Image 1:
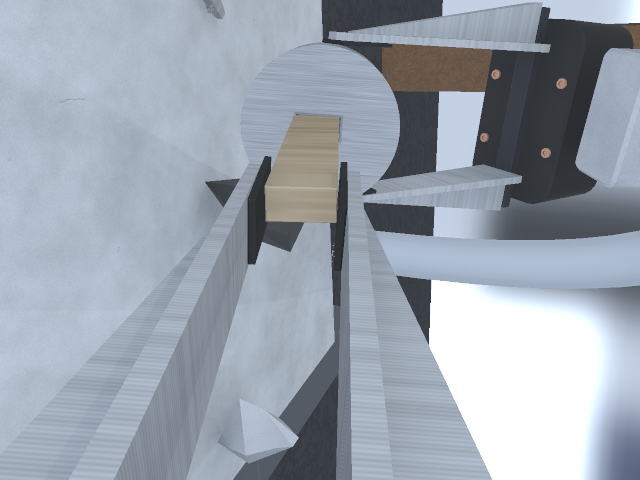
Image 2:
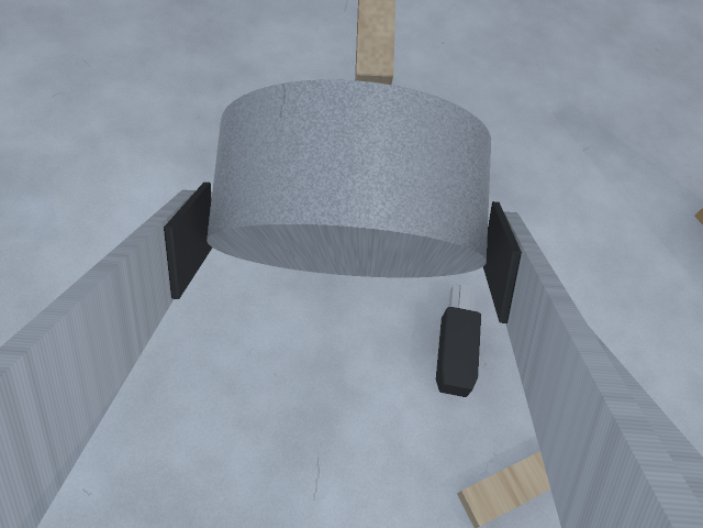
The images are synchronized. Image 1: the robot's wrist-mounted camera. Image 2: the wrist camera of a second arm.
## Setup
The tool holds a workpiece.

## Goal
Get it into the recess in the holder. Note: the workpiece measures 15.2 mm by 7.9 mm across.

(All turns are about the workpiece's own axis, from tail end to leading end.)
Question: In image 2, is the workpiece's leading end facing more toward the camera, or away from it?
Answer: Toward
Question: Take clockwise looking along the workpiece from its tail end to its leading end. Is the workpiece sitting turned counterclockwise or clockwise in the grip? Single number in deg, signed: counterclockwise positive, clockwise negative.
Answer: 3
